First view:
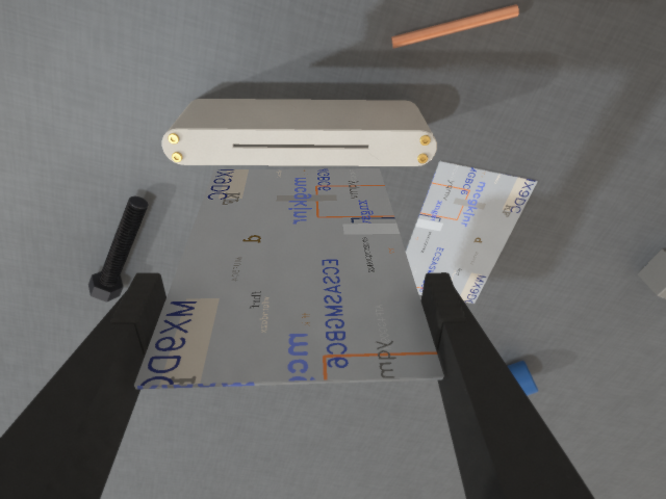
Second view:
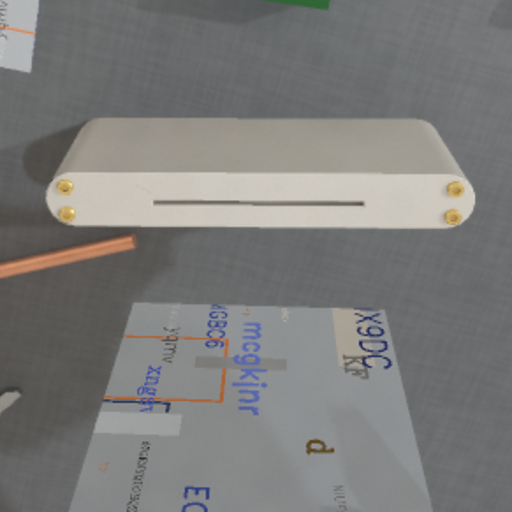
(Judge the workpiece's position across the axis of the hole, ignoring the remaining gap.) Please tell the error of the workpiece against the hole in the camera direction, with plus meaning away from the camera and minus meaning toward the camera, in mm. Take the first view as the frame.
-6 mm
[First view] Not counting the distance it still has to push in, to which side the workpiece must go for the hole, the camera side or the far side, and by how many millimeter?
To the far side, 6 mm.
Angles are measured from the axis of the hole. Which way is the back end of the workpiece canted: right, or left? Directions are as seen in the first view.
It's canted right.
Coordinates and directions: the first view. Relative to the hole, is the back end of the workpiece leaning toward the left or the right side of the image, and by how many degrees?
Toward the right side, 1.9 degrees
